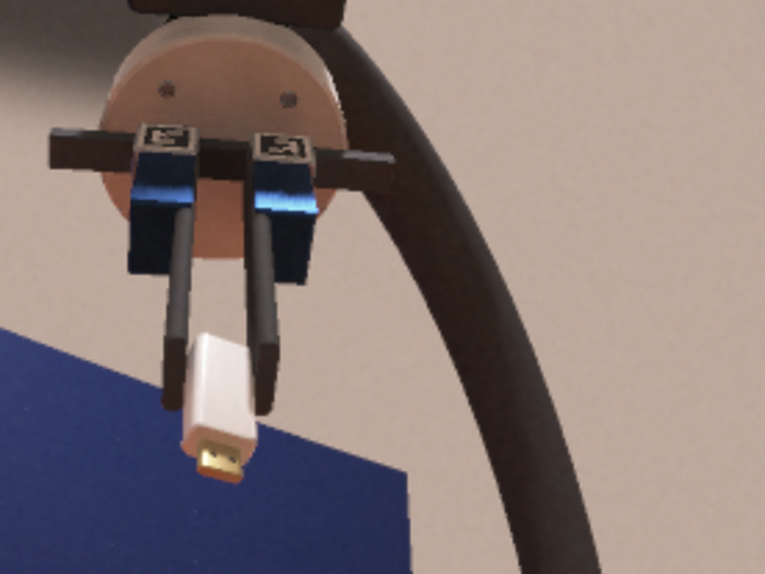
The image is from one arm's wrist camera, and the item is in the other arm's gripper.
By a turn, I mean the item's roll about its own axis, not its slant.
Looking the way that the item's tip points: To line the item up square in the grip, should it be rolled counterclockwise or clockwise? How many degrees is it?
clockwise, 18°

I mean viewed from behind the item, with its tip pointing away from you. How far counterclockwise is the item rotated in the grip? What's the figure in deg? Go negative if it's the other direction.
18

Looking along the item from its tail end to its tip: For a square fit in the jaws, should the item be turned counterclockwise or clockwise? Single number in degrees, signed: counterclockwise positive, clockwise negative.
-18
